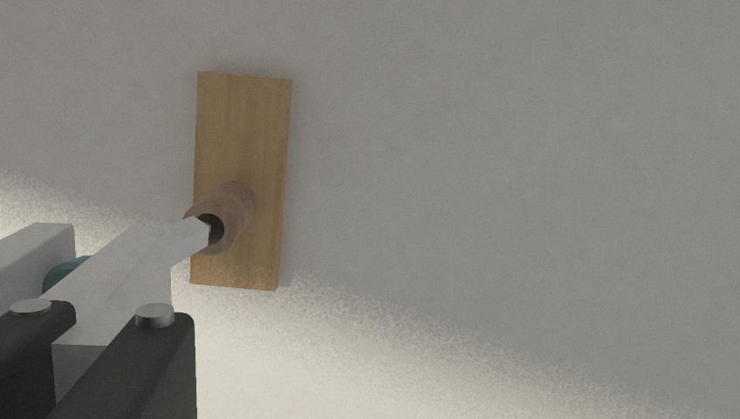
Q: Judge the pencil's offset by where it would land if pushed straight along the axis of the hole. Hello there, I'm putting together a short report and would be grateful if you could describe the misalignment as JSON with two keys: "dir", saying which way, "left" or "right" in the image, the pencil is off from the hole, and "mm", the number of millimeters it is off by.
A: {"dir": "right", "mm": 6.6}
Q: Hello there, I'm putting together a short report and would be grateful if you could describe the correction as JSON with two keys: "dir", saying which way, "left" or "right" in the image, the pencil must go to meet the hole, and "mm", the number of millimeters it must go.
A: {"dir": "left", "mm": 6.6}
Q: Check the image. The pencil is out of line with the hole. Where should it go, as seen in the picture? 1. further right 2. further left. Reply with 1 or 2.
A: 2
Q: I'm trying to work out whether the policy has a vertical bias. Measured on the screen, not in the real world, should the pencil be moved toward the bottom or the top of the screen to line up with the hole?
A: Bottom
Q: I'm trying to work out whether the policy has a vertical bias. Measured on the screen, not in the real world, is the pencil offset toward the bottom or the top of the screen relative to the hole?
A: Top
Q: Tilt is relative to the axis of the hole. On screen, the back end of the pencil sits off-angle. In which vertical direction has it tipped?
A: Up
